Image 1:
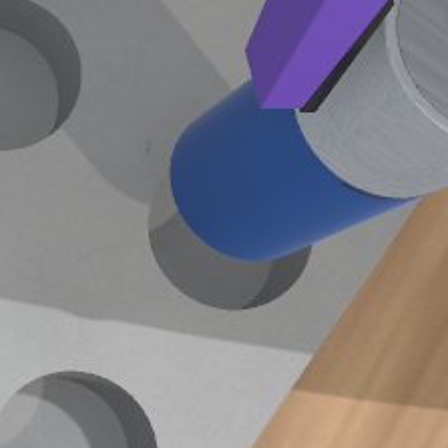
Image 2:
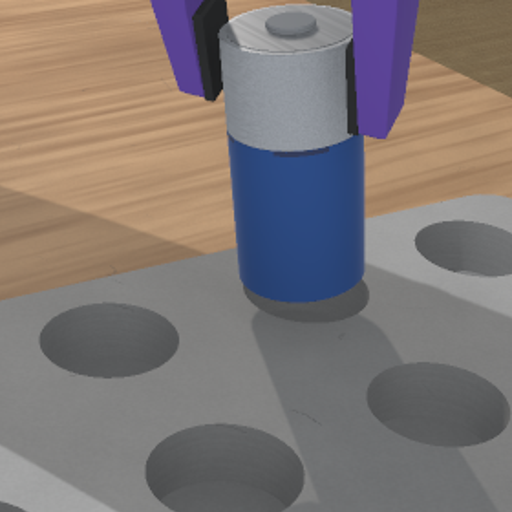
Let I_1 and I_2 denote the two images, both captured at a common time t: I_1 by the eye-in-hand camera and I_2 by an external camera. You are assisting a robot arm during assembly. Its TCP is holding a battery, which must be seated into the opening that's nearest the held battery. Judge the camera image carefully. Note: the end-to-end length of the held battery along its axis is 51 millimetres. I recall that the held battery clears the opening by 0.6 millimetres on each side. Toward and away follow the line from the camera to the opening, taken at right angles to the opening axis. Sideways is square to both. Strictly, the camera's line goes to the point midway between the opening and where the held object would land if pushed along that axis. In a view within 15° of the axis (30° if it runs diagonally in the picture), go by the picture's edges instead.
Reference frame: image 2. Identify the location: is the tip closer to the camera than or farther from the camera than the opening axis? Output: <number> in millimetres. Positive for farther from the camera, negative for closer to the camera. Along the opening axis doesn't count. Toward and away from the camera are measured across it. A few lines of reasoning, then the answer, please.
Image 2: tip at [301, 270], opening at [306, 289]
Image 1: tip at [246, 182], opening at [230, 229]
Let g be the gap along the axis, d the offset away from image 2's camera, and s the offset to the right in image 2
s ≈ -1.3 mm
In image 2 it looks 3.8 mm out along the axis: 0.87 g + 0.5 d = 3.8
In image 1 it looks -5.5 mm across the axis (down is positive): 0.99 d - 0.12 s = -5.5
Solving: g = 7.7 mm, d = -5.7 mm
=> -5.7
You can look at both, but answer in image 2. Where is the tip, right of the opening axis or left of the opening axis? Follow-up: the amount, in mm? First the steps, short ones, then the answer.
Tip at [301, 270], opening at [306, 289]
Gap along the axis ≈ 7.6 mm
Pushed straight in, it lands at [298, 302]
Its miss has a component of 6.3 px left
Scale that way ≈ 4.72 px/mm
Offset = 6.3 / 4.72 = 1.3 mm
=> left, 1.3 mm
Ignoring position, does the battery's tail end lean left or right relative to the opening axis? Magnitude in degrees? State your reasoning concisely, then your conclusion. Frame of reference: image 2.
Tip at [301, 270]
50 mm back along its center line: [290, 27]
If it were straight, that would be at [325, 25]
The difference has a component of 34.4 px left
At about 5.57 px/mm, that's 34.4 / 5.57 = 6.2 mm
Its tail end leans asin(6.2 / 50) = 7° that way, so its tip points right
=> left, 7 degrees
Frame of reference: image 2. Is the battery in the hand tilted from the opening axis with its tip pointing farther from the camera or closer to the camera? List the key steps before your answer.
If it were straight, the battery would be seen about 61° from end-on
It's seen about 60° from end-on
Its tail end leans 61 - 60 = 1° closer to the camera, so its tip points farther from the camera
=> farther
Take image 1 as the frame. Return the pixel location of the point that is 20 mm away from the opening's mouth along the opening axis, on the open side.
[291, 199]
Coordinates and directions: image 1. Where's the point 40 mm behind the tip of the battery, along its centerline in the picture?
[430, 77]
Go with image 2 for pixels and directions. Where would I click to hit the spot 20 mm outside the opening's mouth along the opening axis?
[315, 203]
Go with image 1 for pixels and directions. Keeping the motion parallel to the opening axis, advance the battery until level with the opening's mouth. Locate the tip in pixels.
[225, 194]
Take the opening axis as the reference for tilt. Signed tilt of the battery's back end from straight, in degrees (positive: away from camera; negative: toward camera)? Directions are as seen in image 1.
+7°
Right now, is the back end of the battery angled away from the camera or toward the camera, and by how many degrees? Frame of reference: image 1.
Away from the camera, 7 degrees
